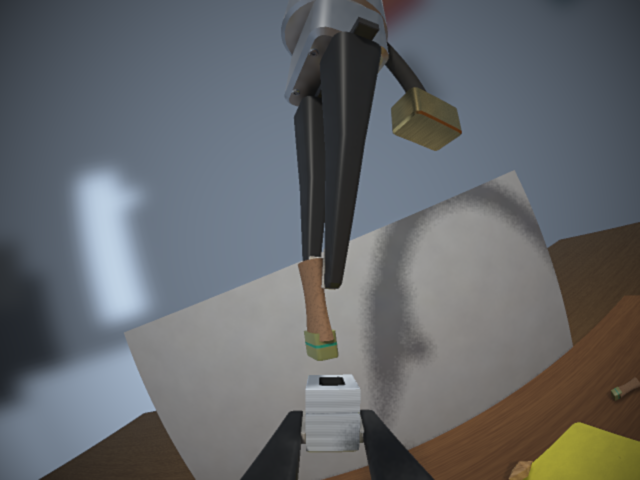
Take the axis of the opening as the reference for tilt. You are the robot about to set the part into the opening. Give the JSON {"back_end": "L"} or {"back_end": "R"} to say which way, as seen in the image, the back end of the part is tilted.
{"back_end": "L"}
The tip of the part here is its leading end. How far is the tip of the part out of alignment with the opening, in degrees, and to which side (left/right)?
7 degrees, right
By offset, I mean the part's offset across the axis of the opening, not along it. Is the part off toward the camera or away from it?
away
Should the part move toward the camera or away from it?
toward
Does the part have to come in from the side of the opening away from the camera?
Yes
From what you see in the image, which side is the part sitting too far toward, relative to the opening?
The left
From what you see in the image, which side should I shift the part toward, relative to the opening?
The right
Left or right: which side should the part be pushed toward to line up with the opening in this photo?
right
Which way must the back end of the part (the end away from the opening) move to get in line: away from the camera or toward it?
Away from the camera
